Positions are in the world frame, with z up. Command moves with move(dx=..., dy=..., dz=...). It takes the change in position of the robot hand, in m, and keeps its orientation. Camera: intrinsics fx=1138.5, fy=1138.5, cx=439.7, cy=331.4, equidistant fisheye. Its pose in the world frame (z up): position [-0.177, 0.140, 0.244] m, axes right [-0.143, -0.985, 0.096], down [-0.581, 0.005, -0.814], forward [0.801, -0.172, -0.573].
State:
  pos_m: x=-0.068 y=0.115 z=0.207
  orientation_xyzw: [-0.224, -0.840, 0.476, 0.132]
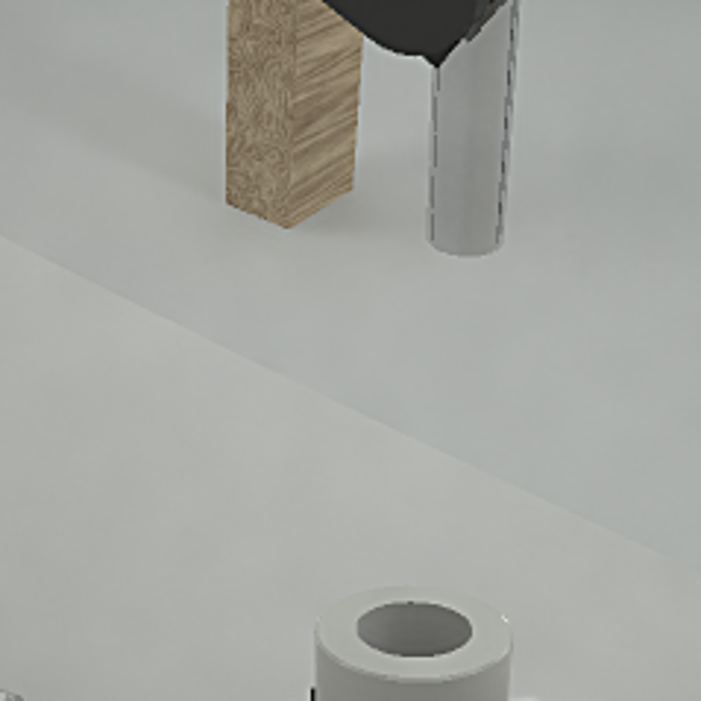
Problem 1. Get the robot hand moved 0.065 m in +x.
move(dx=0.065, dy=0.000, dz=0.000)
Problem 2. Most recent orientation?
[-0.224, -0.840, 0.476, 0.132]
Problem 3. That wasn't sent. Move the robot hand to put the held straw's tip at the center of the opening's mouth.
move(dx=-0.018, dy=0.004, dz=-0.047)
